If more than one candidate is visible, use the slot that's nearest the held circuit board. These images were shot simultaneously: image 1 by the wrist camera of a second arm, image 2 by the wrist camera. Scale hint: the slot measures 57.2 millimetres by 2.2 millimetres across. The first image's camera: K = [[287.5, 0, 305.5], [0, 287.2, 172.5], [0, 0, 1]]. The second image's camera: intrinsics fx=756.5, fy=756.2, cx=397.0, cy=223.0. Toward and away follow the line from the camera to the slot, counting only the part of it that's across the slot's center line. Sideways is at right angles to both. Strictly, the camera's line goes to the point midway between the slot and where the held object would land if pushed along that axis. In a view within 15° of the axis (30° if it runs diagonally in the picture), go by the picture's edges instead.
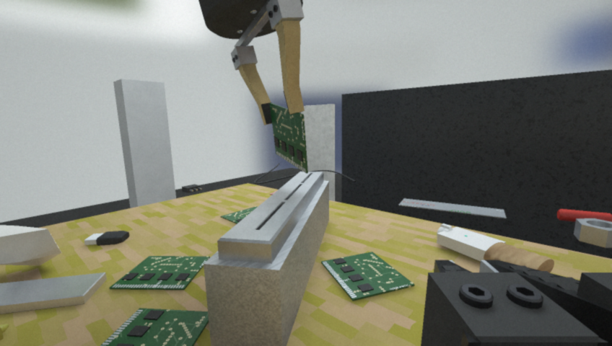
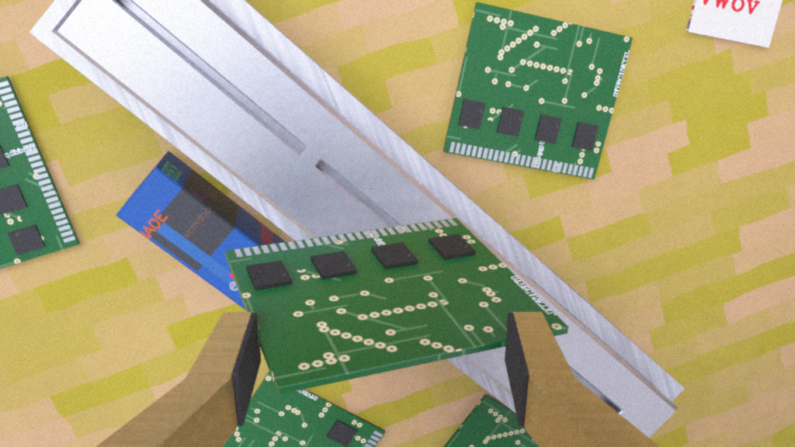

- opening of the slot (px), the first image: (294, 191)
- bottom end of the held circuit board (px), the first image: (290, 162)
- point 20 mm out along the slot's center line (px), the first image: (293, 168)
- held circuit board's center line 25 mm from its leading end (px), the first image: (288, 137)
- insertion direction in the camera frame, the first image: [0.02, 0.98, 0.18]
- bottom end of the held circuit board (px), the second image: (346, 235)
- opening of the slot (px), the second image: (400, 231)
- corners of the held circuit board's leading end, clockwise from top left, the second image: (228, 249), (452, 217), (452, 223), (229, 255)
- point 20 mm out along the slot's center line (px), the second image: (413, 253)
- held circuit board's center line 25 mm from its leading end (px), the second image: (384, 288)
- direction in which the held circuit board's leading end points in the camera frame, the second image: [-0.37, -0.42, 0.83]
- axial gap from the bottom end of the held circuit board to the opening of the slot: 22 mm
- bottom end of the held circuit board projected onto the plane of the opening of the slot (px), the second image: (338, 212)
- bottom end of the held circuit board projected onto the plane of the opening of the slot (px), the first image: (291, 186)

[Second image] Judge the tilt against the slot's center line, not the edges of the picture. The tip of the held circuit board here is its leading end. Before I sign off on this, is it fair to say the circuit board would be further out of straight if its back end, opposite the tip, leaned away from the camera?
Yes

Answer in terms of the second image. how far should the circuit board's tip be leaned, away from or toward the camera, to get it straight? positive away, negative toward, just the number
+15°

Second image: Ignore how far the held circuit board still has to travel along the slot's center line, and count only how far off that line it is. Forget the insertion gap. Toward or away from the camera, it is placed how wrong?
Too much toward the camera

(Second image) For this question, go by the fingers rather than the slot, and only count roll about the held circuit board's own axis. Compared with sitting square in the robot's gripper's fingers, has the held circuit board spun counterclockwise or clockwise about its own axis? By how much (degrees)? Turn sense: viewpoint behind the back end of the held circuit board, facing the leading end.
2° clockwise

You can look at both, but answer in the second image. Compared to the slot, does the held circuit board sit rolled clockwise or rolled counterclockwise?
counterclockwise

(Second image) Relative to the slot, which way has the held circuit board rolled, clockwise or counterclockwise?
counterclockwise

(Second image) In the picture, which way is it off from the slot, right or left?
left

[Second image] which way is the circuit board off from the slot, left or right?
left

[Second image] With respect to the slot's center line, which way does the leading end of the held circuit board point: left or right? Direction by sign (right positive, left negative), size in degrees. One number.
-7

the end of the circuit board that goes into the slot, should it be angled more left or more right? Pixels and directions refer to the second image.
right
